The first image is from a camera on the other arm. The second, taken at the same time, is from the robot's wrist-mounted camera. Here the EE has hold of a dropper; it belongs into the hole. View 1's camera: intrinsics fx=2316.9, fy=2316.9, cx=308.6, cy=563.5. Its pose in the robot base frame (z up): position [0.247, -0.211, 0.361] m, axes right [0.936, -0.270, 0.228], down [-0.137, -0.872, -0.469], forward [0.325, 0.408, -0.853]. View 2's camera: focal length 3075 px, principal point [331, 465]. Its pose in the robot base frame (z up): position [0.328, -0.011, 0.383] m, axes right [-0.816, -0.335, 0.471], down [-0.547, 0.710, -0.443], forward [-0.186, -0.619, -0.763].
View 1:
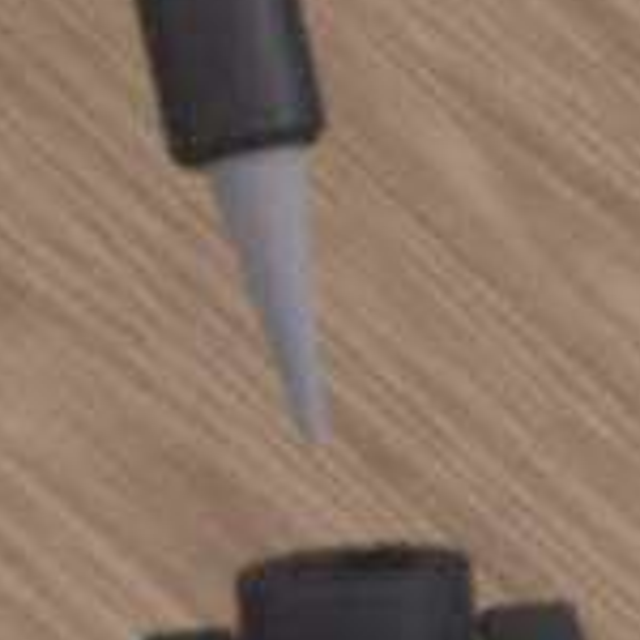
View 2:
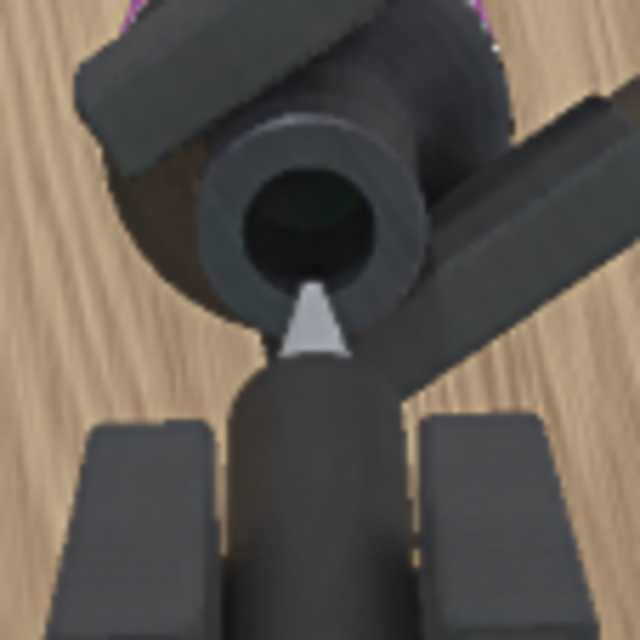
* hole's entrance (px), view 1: [352, 564]
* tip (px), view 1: [316, 447]
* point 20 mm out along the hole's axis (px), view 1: [328, 259]
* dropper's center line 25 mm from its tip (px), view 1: [232, 71]
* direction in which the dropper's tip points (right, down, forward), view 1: [0.22, 0.97, 0.09]
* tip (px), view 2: [312, 291]
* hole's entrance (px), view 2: [309, 232]
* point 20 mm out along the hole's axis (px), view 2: [311, 309]
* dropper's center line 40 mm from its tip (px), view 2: [320, 598]
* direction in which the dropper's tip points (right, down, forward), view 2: [-0.02, -0.46, 0.89]
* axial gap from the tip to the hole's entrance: 7.8 mm
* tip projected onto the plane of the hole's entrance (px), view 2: [311, 261]
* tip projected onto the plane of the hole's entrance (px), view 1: [326, 563]
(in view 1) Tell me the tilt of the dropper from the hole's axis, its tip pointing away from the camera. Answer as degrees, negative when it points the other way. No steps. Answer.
-5
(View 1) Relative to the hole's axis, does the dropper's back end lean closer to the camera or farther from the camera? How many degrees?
farther, 5°
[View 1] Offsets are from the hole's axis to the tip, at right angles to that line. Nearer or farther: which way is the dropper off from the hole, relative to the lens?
Farther
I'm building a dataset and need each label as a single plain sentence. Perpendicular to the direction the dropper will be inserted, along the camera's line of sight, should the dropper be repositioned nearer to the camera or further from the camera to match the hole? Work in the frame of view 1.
It should be repositioned nearer to the camera.
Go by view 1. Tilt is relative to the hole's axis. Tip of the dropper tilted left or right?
Right
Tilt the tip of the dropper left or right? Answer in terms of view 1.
Left
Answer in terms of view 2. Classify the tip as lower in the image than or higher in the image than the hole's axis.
lower
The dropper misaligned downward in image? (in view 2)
Yes
